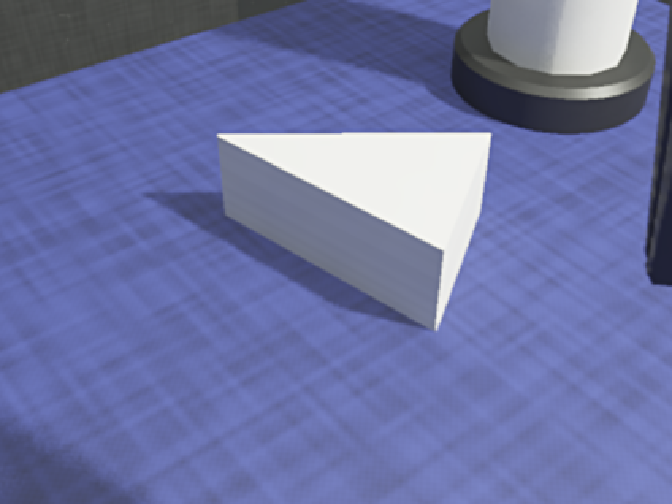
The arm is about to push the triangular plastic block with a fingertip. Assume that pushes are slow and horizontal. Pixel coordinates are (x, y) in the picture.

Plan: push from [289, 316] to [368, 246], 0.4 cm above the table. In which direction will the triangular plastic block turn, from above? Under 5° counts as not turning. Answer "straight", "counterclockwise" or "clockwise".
straight
